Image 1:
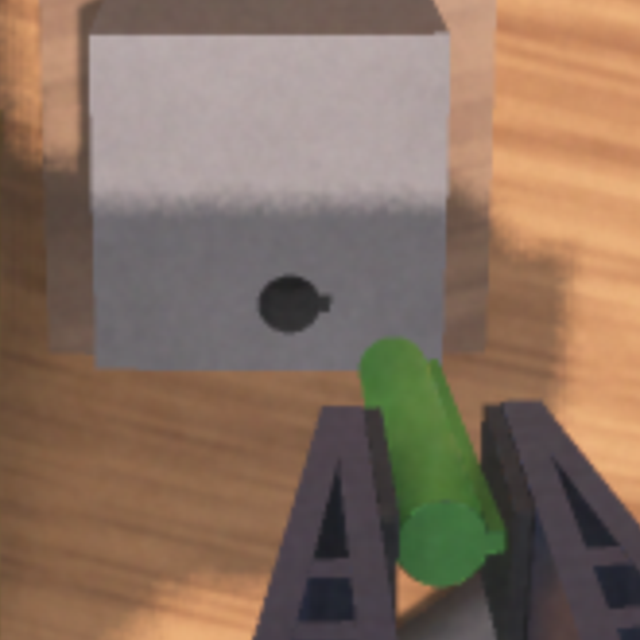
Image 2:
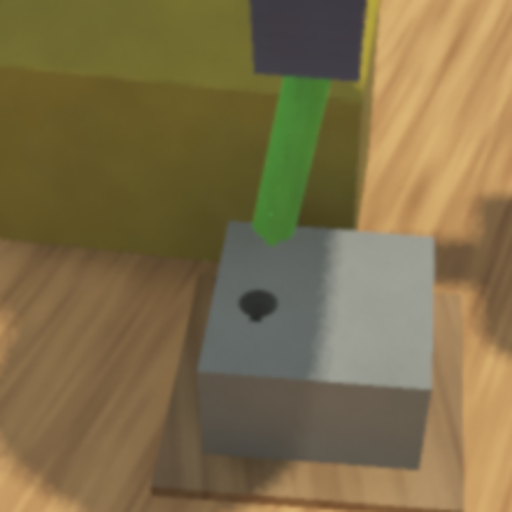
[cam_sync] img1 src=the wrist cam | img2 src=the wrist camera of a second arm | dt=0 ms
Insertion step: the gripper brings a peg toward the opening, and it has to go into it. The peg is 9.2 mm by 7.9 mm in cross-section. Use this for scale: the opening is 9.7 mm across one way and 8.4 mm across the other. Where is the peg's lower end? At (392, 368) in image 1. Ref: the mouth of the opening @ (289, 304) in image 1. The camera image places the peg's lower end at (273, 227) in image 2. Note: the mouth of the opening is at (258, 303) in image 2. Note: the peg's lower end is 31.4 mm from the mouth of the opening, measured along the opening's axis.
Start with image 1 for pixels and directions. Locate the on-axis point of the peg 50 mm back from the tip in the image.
(432, 508)
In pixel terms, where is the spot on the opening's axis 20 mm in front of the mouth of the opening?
(292, 365)
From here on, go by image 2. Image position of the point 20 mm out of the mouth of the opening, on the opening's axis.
(257, 232)
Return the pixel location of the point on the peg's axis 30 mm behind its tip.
(303, 95)
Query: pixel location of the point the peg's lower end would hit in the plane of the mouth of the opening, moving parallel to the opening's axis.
(273, 343)
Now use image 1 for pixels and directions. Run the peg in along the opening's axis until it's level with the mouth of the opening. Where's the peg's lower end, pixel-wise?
(374, 272)
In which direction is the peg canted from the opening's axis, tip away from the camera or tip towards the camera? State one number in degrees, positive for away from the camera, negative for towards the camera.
10
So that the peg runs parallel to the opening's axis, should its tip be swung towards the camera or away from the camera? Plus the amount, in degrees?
Towards, 10°
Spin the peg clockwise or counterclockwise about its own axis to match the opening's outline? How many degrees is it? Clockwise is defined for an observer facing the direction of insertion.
0°
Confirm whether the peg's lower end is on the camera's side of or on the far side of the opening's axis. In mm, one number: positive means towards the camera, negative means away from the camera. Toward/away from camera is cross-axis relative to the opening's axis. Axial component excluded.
3.1
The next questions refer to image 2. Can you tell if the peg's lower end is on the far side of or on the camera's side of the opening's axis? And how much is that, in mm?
Camera's side, 11.7 mm
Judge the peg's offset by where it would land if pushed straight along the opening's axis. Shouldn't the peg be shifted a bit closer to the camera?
No
